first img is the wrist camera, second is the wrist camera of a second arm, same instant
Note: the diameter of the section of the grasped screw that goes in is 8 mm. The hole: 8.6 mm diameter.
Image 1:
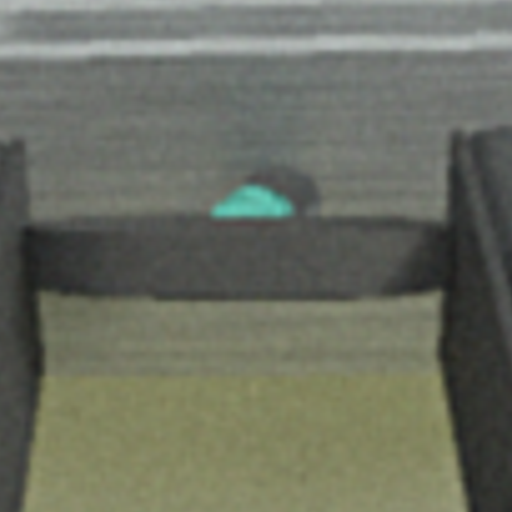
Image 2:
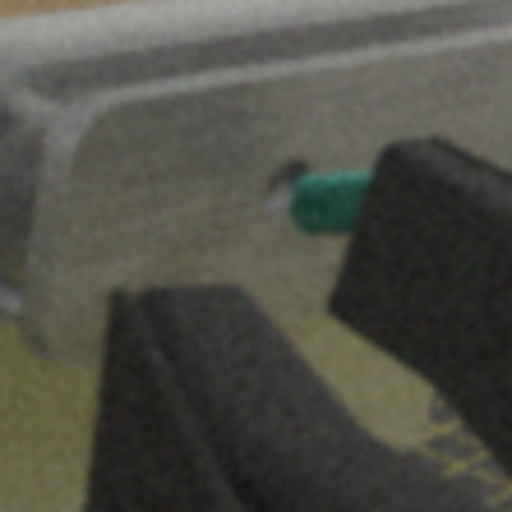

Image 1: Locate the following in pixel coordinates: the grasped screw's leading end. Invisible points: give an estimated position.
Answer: (256, 225)
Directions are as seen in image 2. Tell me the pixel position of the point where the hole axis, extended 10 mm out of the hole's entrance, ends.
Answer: (347, 213)
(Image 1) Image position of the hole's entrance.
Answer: (279, 203)
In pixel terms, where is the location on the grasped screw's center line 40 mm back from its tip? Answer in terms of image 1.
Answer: (235, 259)
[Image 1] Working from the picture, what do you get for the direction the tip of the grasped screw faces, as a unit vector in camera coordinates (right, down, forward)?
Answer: [0.05, -0.03, 1.00]
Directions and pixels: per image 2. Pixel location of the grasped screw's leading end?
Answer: (308, 205)
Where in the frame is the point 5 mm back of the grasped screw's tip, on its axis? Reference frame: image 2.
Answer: (339, 204)
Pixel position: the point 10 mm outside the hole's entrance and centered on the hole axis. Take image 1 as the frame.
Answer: (278, 244)
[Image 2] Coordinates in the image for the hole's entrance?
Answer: (288, 189)
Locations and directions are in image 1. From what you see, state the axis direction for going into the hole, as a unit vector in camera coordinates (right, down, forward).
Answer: [0.03, -0.39, 0.92]
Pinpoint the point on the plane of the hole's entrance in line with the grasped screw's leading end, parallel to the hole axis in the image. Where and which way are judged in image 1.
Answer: (257, 203)
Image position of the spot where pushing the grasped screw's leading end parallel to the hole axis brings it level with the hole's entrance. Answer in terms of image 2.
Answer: (275, 191)
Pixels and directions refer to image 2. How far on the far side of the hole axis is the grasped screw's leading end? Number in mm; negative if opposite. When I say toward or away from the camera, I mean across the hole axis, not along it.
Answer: -2.1
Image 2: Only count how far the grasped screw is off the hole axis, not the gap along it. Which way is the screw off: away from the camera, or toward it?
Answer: toward
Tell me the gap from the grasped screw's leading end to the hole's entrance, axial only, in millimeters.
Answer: 5.6 mm
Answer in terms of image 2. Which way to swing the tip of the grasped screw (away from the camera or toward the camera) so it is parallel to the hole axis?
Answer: Toward
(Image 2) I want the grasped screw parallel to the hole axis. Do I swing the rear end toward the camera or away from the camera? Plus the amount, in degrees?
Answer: Away, 9°
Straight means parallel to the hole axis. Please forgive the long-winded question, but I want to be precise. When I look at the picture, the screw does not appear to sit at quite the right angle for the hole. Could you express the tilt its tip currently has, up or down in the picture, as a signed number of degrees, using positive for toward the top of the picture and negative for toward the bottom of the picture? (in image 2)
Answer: -19°
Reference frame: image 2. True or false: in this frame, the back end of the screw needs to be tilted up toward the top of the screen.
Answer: False
